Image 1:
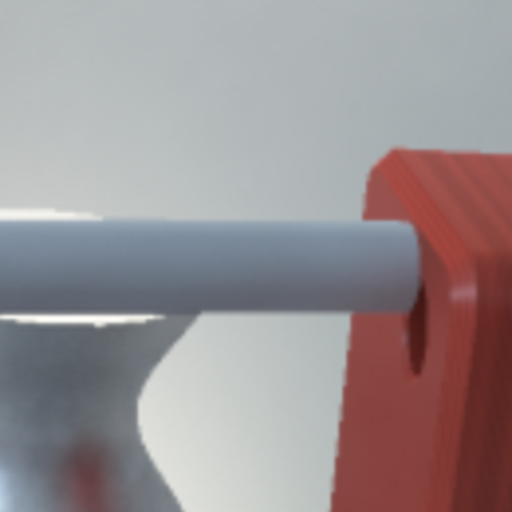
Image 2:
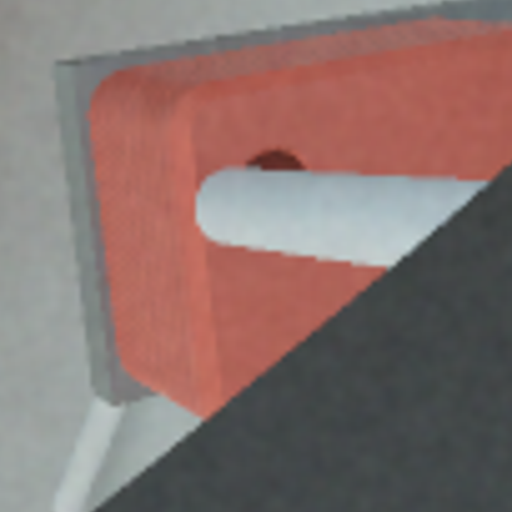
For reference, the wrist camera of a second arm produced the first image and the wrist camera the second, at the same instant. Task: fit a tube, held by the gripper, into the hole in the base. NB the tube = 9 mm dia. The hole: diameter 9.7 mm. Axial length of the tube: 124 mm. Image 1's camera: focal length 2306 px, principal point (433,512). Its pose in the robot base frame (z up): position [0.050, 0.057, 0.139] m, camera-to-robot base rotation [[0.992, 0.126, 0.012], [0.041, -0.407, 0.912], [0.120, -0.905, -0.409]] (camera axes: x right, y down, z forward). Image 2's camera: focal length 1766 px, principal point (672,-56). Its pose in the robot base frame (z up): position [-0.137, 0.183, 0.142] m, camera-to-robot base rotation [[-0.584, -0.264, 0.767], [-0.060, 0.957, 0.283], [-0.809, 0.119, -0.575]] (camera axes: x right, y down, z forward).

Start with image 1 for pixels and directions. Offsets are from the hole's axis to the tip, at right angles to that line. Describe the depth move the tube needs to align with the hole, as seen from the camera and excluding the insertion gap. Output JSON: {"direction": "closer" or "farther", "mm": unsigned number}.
{"direction": "farther", "mm": 1.8}
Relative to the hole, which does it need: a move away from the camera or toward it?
away
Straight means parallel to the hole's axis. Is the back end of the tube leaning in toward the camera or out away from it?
toward
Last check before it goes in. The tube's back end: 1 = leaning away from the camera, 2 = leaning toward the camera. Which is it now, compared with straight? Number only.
2
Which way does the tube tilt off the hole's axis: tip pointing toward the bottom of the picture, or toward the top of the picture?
up
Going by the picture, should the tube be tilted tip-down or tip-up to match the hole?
tip-down
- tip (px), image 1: (405,267)
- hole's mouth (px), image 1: (414,328)
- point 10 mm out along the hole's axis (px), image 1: (316,325)
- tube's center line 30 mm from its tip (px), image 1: (105,266)
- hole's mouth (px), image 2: (275,191)
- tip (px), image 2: (231,205)
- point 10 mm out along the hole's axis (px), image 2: (309,201)
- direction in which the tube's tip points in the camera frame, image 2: [-0.58, 0.08, 0.81]
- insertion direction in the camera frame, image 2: [-0.58, 0.00, 0.82]
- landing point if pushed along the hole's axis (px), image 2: (226,204)
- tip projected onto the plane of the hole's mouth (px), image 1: (420,268)
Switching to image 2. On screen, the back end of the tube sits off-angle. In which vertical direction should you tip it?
Down
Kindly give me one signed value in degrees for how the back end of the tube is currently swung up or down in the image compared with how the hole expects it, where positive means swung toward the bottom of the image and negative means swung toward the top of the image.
-4°
